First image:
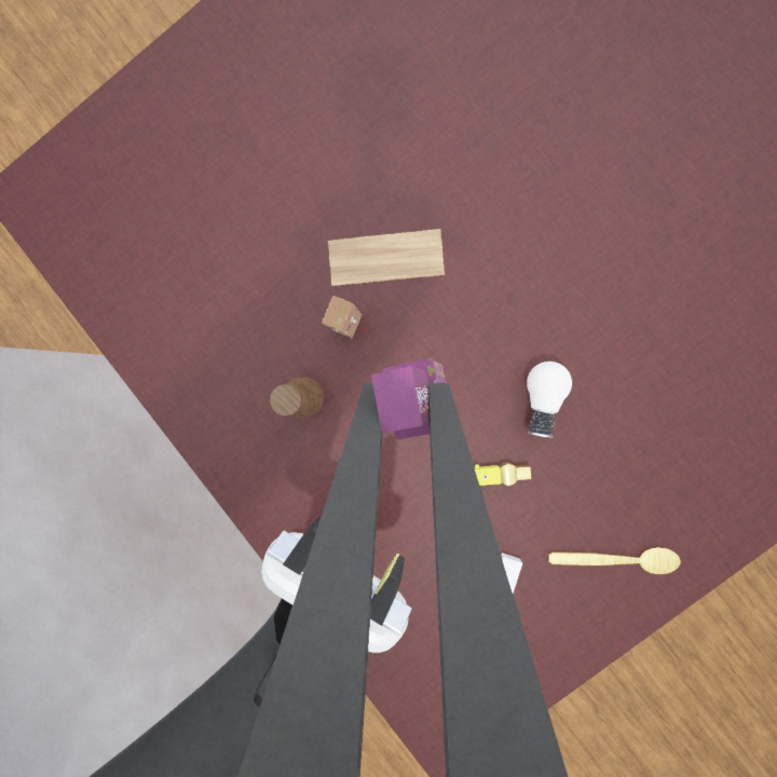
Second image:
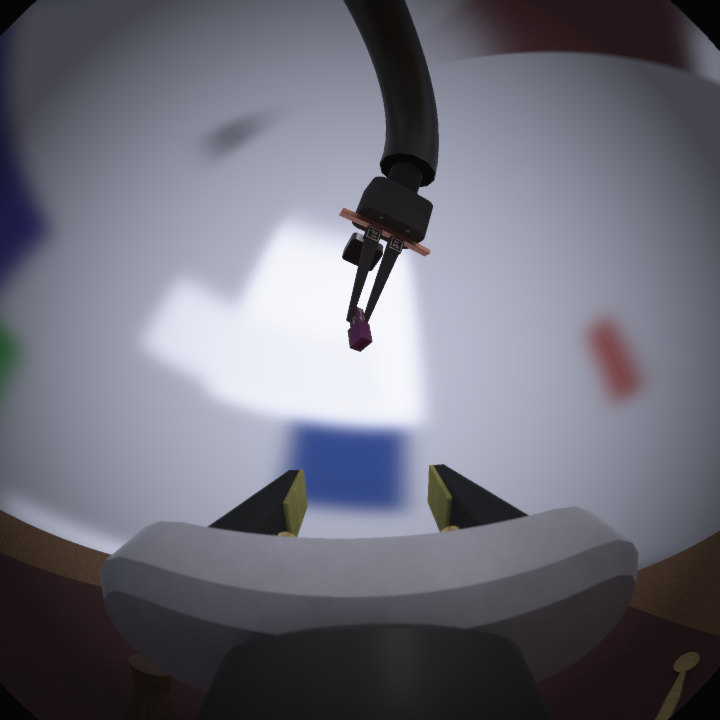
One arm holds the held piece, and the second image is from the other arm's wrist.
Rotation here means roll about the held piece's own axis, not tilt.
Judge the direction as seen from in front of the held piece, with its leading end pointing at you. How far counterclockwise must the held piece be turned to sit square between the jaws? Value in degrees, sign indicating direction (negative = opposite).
11.9
